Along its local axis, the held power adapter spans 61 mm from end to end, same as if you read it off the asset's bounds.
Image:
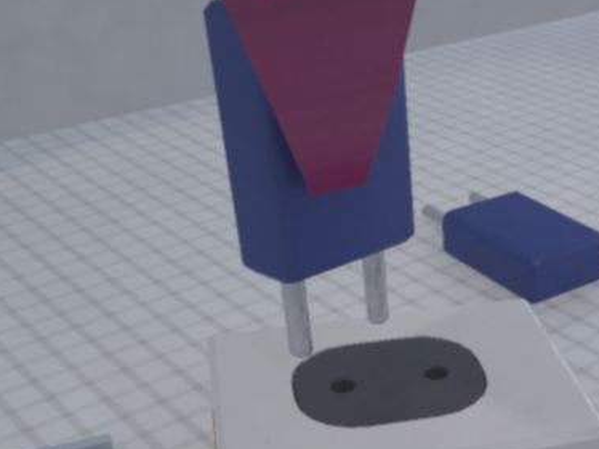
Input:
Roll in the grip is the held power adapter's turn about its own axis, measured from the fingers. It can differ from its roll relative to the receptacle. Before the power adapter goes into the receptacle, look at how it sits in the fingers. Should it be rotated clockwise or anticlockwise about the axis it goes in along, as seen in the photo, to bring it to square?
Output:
It should be rotated clockwise.
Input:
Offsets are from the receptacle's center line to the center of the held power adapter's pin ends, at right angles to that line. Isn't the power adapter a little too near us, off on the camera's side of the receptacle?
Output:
Yes
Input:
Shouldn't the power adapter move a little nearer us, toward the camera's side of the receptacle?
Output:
No
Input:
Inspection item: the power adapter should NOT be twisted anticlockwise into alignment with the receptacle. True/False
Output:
True
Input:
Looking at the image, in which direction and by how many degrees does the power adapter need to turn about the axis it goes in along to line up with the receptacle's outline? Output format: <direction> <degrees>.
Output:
clockwise 32
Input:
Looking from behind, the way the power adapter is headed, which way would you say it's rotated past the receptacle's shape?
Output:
Counterclockwise.
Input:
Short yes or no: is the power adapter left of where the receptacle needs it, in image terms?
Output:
Yes
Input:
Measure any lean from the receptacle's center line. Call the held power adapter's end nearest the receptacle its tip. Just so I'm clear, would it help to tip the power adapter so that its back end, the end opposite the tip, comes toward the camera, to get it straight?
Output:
Yes
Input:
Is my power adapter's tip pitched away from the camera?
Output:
No.
